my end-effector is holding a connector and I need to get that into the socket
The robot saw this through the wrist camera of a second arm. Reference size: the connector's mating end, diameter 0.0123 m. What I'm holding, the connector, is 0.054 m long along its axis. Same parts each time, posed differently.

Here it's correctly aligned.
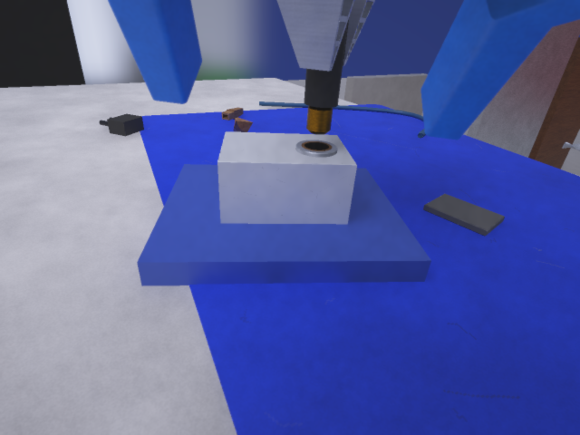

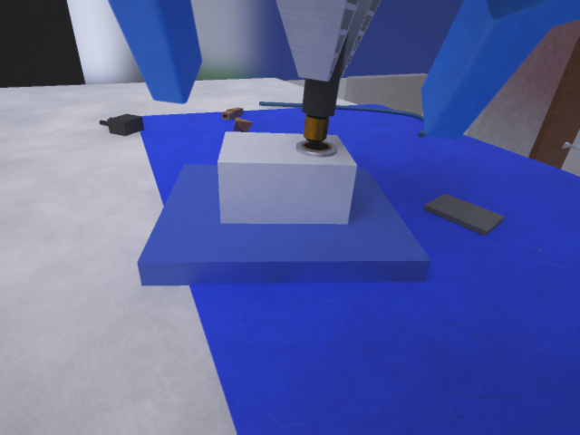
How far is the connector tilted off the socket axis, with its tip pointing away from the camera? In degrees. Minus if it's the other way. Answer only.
-1
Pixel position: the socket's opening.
(316, 146)
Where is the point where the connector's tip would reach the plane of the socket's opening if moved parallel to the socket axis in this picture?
(313, 144)

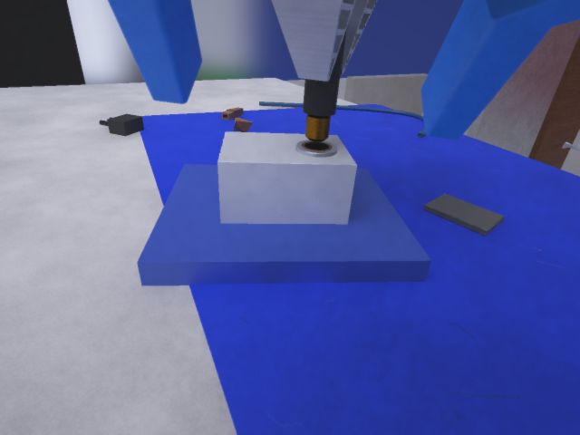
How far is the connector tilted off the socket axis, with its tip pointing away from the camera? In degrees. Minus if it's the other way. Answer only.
0
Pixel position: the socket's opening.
(316, 146)
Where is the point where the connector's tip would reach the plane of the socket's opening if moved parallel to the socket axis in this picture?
(315, 144)

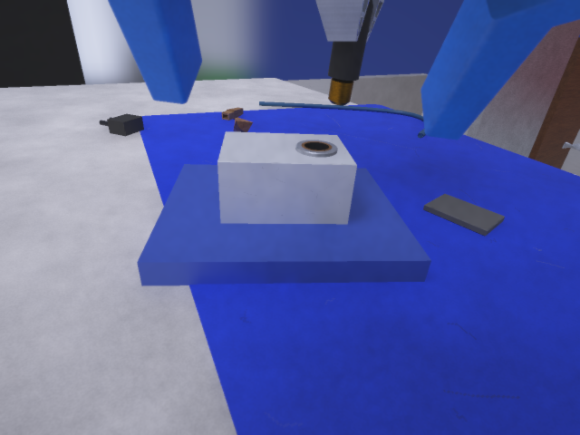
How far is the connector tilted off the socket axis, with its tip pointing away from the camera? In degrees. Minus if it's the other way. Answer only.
4
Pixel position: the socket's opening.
(316, 146)
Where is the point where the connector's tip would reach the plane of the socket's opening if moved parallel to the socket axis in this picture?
(334, 133)

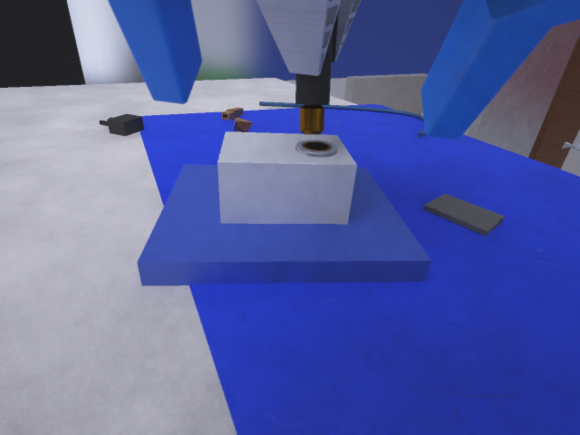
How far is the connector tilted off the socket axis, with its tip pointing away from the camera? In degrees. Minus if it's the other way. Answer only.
-12
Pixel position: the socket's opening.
(316, 146)
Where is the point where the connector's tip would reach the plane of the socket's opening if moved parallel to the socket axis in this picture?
(310, 147)

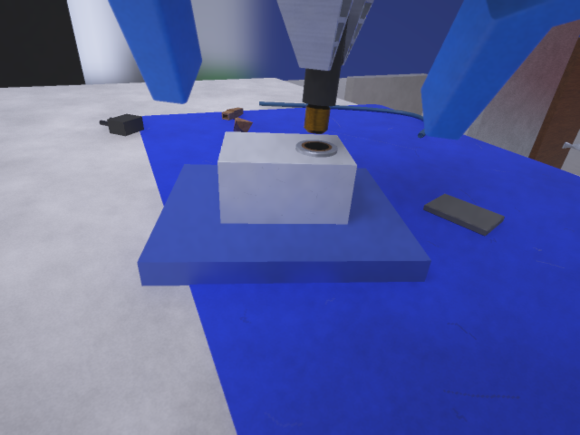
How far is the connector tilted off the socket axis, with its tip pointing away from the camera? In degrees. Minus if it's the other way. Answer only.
-5
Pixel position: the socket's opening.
(316, 146)
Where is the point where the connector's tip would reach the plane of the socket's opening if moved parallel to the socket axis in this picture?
(313, 145)

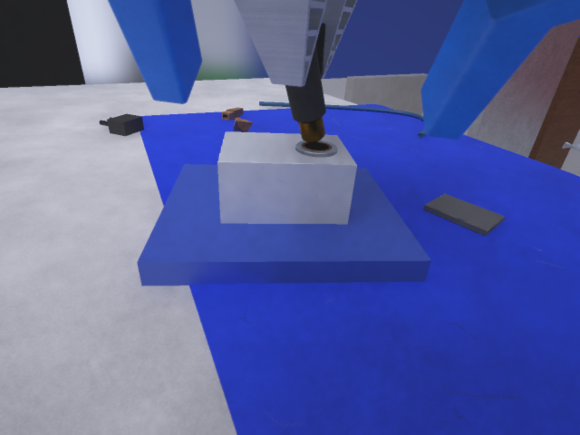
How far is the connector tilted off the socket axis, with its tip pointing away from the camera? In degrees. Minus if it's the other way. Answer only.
15
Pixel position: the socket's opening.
(316, 146)
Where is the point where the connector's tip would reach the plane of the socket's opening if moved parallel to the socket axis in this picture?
(313, 145)
